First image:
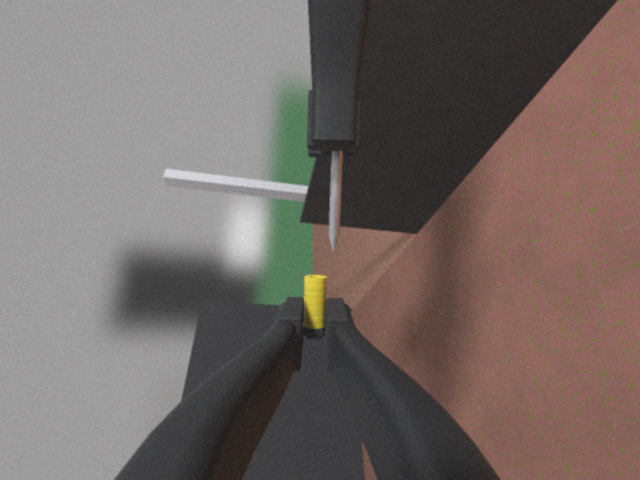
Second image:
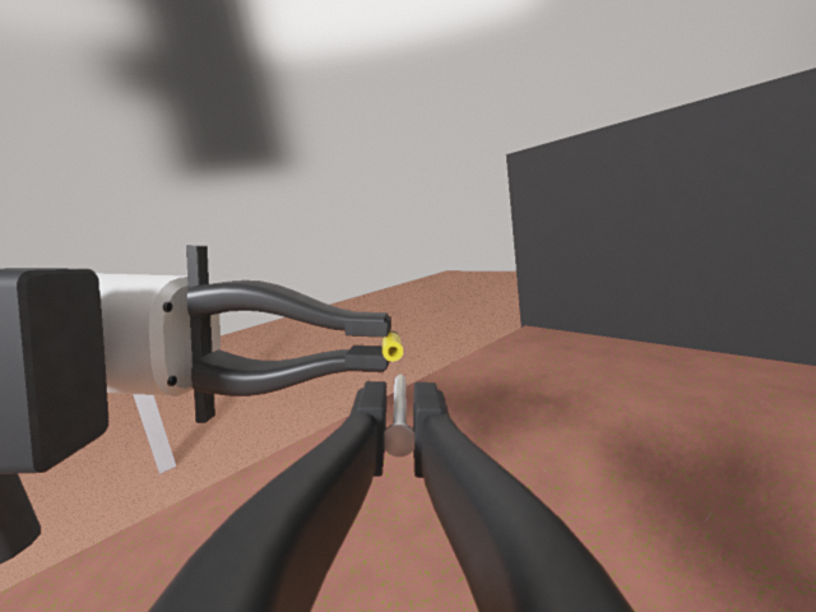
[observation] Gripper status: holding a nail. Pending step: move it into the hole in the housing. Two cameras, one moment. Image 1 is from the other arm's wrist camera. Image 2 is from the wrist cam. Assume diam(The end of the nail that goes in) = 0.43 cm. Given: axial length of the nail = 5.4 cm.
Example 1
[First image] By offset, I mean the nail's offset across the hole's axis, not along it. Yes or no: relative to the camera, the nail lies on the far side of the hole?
Yes
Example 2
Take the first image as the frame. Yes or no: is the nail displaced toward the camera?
No
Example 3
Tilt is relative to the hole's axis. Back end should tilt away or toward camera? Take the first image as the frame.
away
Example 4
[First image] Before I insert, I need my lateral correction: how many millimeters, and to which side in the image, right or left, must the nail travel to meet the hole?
7.0 mm, left
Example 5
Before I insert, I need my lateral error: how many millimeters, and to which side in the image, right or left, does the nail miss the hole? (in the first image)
7.0 mm, right
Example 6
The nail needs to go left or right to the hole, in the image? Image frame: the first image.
Left
